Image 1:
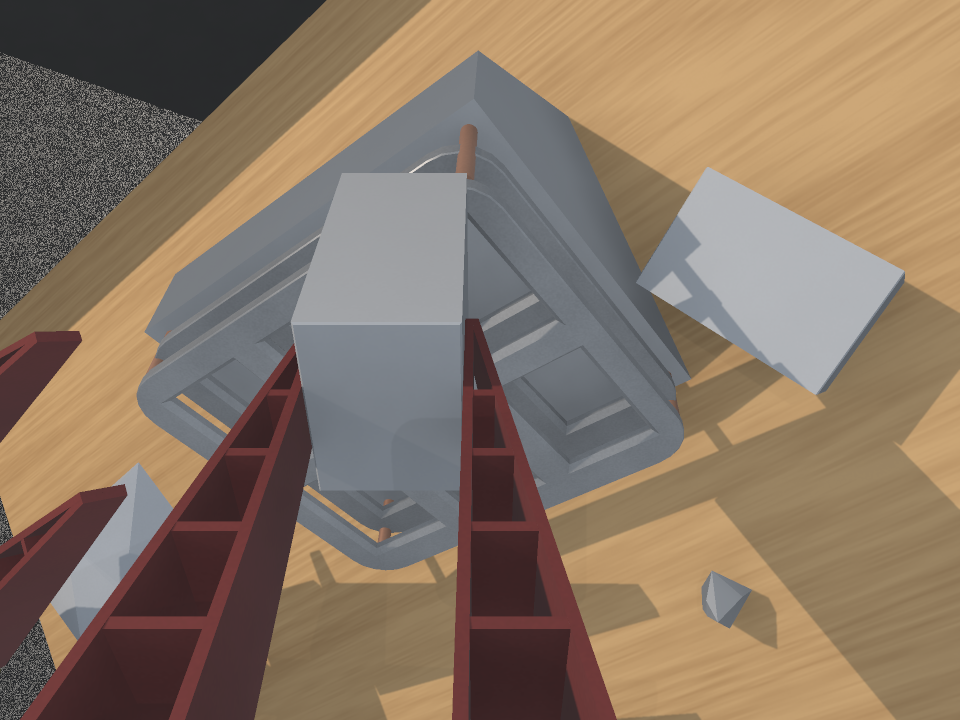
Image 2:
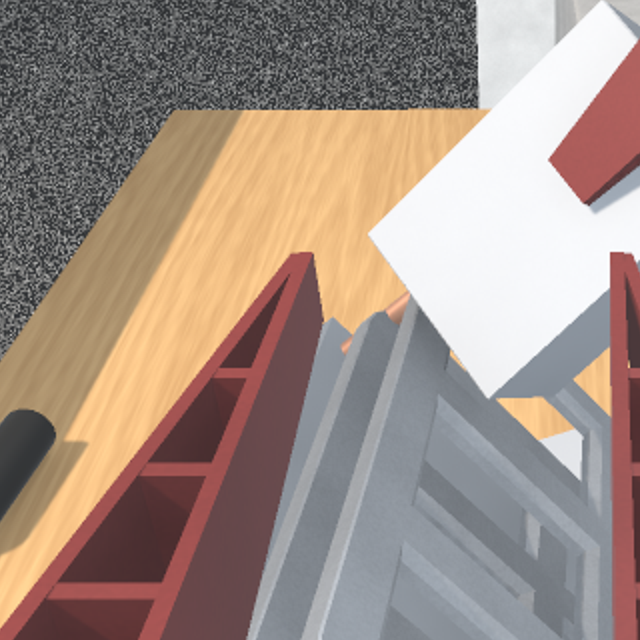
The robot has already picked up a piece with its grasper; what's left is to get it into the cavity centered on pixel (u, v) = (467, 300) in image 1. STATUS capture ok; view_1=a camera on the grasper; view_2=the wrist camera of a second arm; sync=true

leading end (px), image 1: (409, 249)
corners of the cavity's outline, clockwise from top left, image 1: (373, 275), (464, 218), (556, 324), (469, 370)
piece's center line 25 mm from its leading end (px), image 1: (401, 299)
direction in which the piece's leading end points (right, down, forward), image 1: [0.00, -0.60, 0.80]
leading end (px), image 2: (462, 319)
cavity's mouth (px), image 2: (529, 400)
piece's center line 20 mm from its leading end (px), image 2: (529, 255)
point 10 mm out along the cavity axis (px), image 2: (564, 375)
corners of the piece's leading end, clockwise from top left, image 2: (366, 234), (441, 249), (552, 398), (486, 400)
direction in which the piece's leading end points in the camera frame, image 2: [-0.71, 0.65, 0.26]
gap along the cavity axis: 3 mm
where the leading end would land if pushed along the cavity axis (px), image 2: (452, 326)
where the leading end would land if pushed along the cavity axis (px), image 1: (410, 243)
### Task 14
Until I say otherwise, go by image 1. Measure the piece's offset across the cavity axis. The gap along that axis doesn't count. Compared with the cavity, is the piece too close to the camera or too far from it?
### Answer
Too close
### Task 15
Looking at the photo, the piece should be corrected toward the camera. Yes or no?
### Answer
No
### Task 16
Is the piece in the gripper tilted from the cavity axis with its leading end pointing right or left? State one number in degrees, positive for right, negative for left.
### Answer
-1
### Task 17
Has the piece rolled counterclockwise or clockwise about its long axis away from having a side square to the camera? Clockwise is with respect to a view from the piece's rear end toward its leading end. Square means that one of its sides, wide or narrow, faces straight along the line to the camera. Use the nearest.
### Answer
counterclockwise
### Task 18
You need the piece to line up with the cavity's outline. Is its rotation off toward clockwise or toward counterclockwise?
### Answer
It's off toward clockwise.
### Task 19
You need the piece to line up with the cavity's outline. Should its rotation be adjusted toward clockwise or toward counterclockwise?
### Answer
It should be adjusted toward counterclockwise.
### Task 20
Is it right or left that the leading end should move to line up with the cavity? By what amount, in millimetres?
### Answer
17 mm right
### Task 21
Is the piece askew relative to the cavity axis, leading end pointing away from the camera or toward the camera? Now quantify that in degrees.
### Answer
6° away
